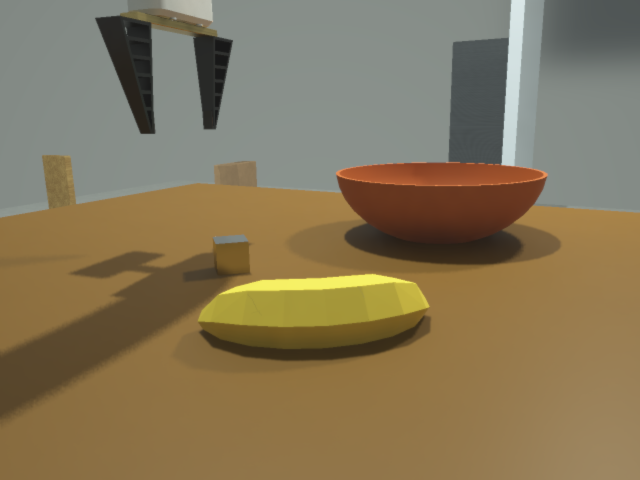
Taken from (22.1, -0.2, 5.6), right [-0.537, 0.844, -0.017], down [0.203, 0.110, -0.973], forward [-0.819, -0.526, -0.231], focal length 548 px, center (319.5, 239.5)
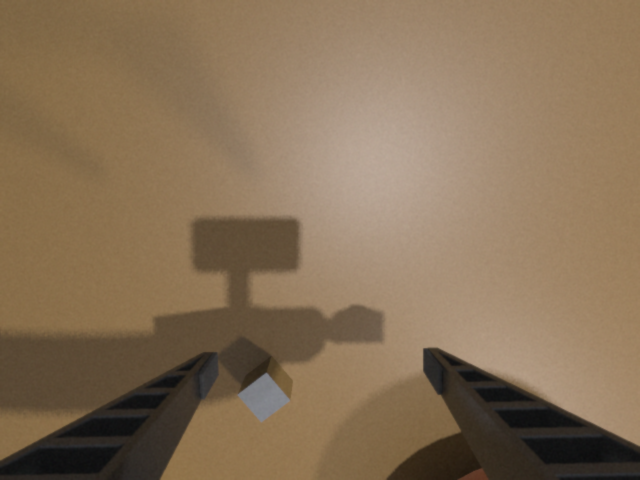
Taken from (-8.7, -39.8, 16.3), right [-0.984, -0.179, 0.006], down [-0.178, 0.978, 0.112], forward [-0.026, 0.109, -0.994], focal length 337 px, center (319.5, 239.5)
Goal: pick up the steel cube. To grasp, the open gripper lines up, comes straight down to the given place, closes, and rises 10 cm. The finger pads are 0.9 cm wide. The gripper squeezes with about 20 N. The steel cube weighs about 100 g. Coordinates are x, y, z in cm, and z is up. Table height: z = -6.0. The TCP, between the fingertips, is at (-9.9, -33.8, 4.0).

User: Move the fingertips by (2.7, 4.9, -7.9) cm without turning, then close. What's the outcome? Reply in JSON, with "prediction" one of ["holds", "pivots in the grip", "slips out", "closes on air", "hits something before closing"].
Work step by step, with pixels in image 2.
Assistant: Open fingertips: (201, 369) and (325, 367)
Their height above the table: 2.1 cm
Way in: clear.
The fingers overlap it by 0.2 cm from their tips.
They meet a corner or a slope.
That's too steep for friction to hold.
Answer: {"prediction": "slips out"}

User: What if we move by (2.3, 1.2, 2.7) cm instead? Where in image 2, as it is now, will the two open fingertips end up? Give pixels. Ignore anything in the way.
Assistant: (112, 429) and (367, 424)

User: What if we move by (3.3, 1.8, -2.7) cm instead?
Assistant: (158, 359) and (326, 355)

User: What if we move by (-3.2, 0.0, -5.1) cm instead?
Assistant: (306, 327) and (451, 325)

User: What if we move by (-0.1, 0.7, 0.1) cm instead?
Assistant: (217, 381) and (422, 377)

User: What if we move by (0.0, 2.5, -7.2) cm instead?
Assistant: (247, 345) and (376, 343)
